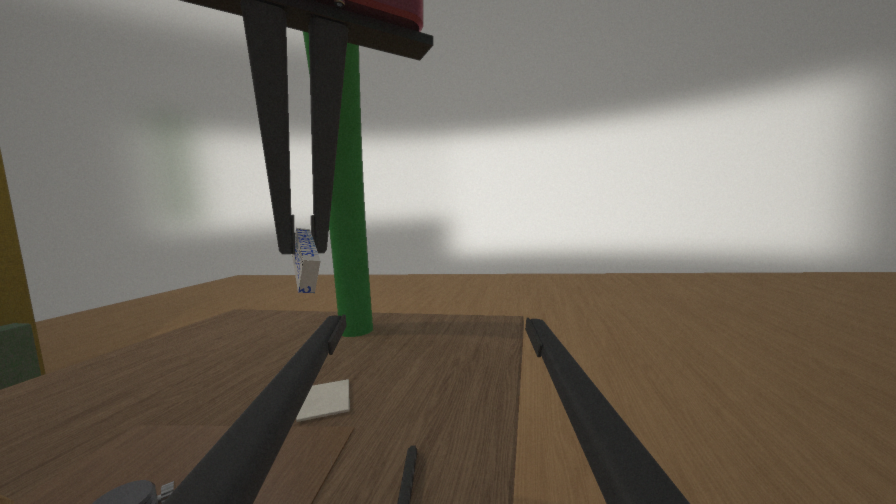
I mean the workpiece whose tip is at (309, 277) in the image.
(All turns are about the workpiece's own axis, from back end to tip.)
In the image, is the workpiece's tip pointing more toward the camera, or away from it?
Toward
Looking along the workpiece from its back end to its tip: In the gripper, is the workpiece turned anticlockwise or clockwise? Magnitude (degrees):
7° anticlockwise
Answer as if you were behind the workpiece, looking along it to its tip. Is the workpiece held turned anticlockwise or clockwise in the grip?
Anticlockwise
